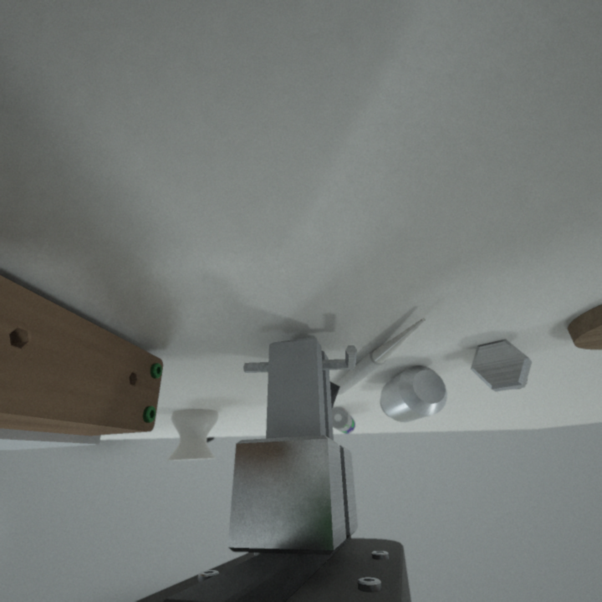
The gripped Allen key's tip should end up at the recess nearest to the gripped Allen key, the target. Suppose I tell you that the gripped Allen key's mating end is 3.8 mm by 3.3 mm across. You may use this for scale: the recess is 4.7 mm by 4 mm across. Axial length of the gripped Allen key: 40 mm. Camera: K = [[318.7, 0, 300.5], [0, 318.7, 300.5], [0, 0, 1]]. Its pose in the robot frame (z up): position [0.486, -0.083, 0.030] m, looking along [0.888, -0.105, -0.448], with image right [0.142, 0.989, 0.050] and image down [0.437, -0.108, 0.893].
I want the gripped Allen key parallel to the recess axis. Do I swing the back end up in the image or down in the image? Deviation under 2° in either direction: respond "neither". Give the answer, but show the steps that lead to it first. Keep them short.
Tip at (244, 367)
30 mm back along its center line: (326, 364)
If it were straight, that would be at (326, 360)
The difference has a component of 4.1 px down in the image
At about 2.86 px/mm, that's 4.1 / 2.86 = 1.4 mm
Its back end leans asin(1.4 / 30) = 3° that way, so its tip points up in the image
Answer: up

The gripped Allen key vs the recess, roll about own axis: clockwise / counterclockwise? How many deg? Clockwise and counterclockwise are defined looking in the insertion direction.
Hard to tell from this view: somewhere between 15° clockwise and 18° counterclockwise. I'd look again from closer, or from another side.

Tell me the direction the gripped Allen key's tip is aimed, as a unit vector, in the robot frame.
[-0.03, -1.00, -0.04]

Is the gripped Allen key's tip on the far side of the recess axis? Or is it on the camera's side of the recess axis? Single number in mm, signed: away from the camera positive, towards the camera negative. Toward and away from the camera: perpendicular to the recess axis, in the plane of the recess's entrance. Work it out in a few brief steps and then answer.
Tip at (244, 367), recess at (133, 378)
Gap along the axis ≈ 33.9 mm
Pushed straight in, it lands at (157, 375)
Its miss has a component of 23.4 px away from the camera
Scale that way ≈ 1.68 px/mm
Offset = 23.4 / 1.68 = 13.9 mm
Answer: 13.9

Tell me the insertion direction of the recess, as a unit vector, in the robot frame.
[0.00, -1.00, 0.00]

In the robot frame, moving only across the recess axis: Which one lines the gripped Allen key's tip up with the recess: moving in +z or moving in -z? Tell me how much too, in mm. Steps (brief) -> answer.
Move down in the image ≈ 0.4 mm, along [0.27, 0.00, 0.96]
Move away from the camera ≈ -13.9 mm, along [0.96, 0.00, -0.27]
z: 0.4 × 0.96 + -13.9 × -0.27 = 4.1 mm
Answer: +z, 4.1 mm

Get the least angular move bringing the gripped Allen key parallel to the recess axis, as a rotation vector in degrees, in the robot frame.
[-2, 0, 2]

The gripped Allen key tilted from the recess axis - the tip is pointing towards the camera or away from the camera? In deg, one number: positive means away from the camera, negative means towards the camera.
-1

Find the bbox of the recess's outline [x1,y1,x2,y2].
[129, 372, 137, 385]

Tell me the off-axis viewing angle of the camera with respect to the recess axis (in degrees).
56°

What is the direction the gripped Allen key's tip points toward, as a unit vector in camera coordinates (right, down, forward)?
[-0.99, 0.06, 0.10]
